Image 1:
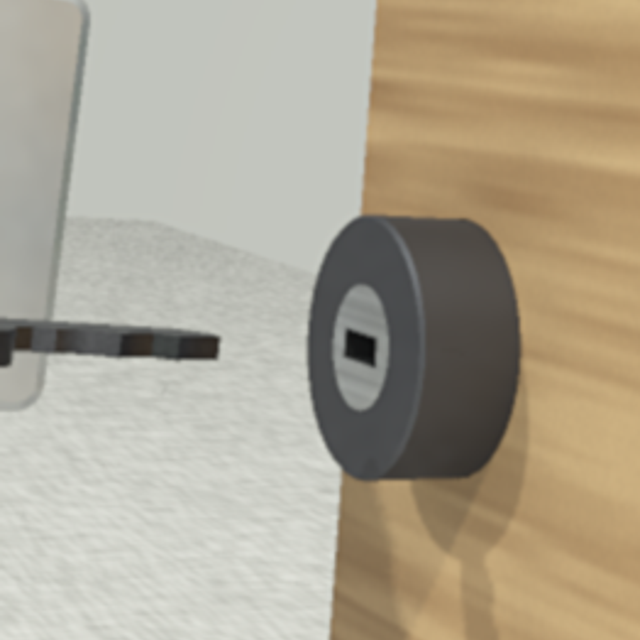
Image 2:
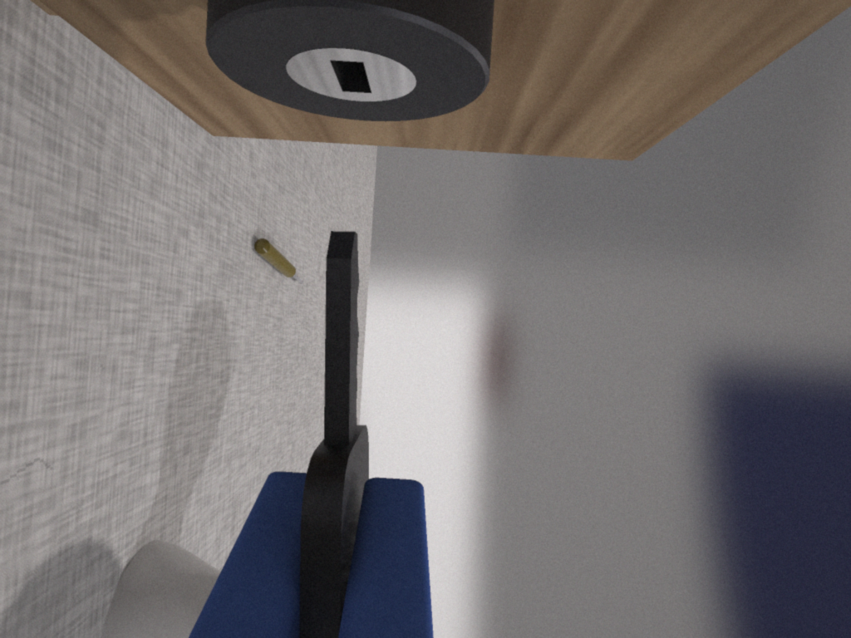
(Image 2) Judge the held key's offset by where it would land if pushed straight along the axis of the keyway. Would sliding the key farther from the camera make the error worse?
Yes
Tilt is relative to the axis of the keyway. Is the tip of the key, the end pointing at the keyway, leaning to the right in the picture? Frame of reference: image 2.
No
